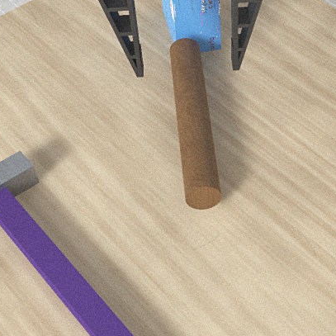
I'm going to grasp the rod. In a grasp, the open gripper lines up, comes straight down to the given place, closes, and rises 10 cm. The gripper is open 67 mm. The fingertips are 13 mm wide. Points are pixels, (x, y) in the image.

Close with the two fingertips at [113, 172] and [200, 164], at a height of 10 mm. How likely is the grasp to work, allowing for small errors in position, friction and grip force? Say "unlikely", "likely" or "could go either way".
unlikely
